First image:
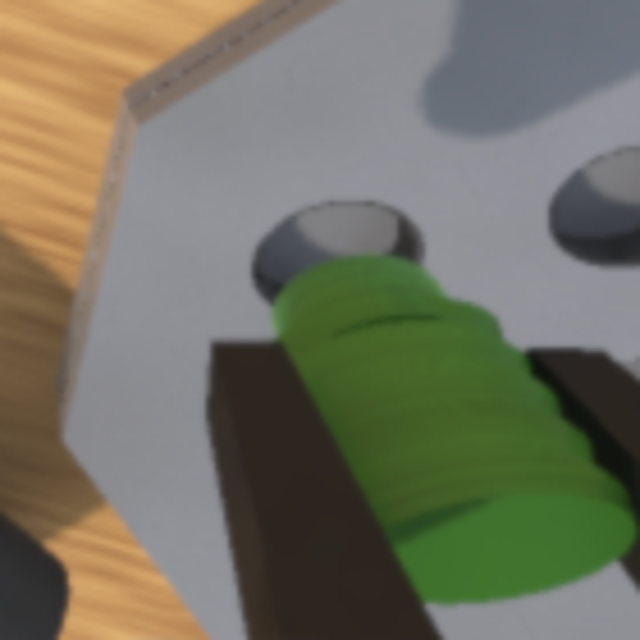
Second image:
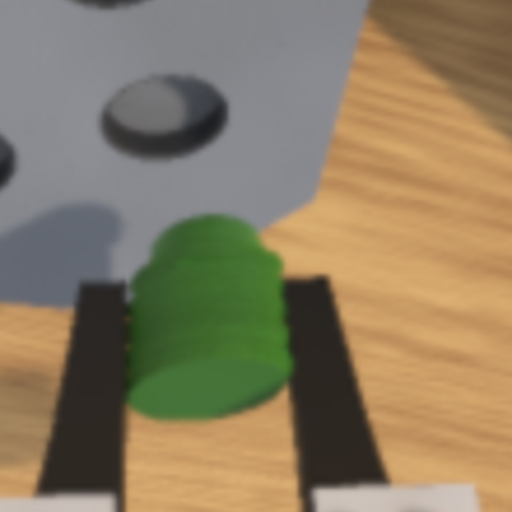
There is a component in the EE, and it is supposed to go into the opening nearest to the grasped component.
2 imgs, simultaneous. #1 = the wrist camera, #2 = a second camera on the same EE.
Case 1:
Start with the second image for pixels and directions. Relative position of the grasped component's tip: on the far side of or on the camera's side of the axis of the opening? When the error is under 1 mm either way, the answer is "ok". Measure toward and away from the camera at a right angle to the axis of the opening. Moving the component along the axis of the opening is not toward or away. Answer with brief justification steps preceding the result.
The second image: tip at (206, 246), opening at (164, 119)
The first image: tip at (353, 303), opening at (337, 260)
Let g be the gap along the axis, d the offset away from the second image's camera, and s the offset to the right in the second image
s ≈ 5.5 mm
In the second image it looks 17.0 mm out along the axis: 0.55 g + 0.84 d - 0.02 s = 17.0
In the first image it looks 3.9 mm out along the axis: 0.49 g - 0.71 d - 0.51 s = 3.9
Solving: g = 22.2 mm, d = 5.9 mm
Final answer: far side

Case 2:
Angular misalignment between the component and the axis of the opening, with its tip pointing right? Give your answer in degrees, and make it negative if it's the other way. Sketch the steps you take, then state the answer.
Tip at (206, 246)
30 mm back along its center line: (207, 385)
If it were straight, that would be at (212, 403)
The difference has a component of 5.4 px left
At about 8.33 px/mm, that's 5.4 / 8.33 = 0.6 mm
Its tail end leans asin(0.6 / 30) = 1° that way, so its tip points right
Final answer: 1

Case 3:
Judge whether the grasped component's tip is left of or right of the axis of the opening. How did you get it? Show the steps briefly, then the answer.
Tip at (206, 246), opening at (164, 119)
Gap along the axis ≈ 22.2 mm
Pushed straight in, it lands at (202, 153)
Its miss has a component of 37.2 px right
Scale that way ≈ 6.78 px/mm
Offset = 37.2 / 6.78 = 5.5 mm
Final answer: right

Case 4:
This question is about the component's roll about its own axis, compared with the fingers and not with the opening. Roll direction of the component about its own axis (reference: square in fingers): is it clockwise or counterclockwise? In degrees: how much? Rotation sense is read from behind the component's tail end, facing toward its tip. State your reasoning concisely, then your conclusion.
Across its tip, its midline runs from (154, 256) to (258, 237)
Square in the fingers, that would run from (153, 247) to (259, 246)
So it's rolled about 11° counterclockwise
Final answer: 11 degrees counterclockwise

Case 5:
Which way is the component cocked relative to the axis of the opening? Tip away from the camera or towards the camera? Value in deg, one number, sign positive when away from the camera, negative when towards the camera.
6

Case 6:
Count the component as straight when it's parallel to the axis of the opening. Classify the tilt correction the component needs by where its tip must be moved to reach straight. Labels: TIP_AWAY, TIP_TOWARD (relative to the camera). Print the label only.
TIP_TOWARD

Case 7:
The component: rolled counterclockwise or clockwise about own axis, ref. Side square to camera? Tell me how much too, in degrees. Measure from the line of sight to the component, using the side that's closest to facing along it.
12 degrees counterclockwise
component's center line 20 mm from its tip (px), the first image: (433, 445)
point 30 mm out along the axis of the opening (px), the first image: (436, 409)
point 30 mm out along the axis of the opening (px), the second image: (165, 249)
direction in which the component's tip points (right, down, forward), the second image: [-0.03, -0.65, 0.76]
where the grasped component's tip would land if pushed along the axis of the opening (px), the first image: (292, 209)
